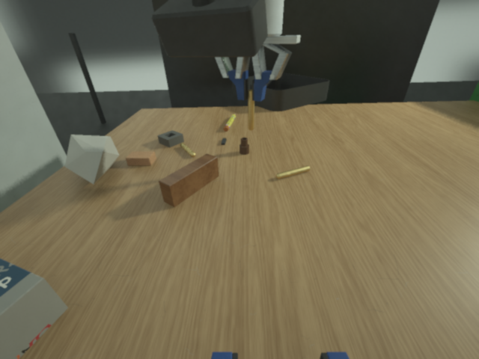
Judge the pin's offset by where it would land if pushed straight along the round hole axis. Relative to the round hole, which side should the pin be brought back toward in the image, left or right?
Left
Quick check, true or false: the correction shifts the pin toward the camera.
False
